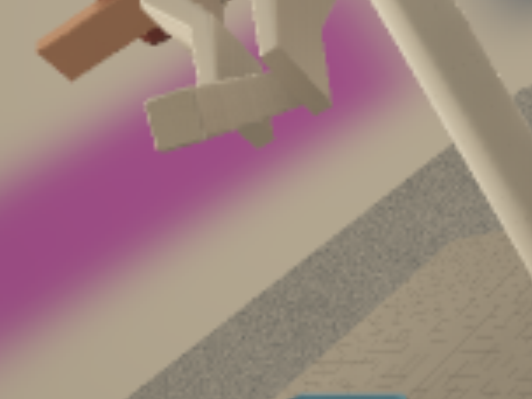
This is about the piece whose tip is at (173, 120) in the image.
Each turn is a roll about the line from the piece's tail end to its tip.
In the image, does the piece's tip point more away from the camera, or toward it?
toward

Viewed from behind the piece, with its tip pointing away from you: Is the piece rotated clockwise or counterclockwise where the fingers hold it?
counterclockwise

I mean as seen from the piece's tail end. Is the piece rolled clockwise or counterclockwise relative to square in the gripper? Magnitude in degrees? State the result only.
13.4° counterclockwise
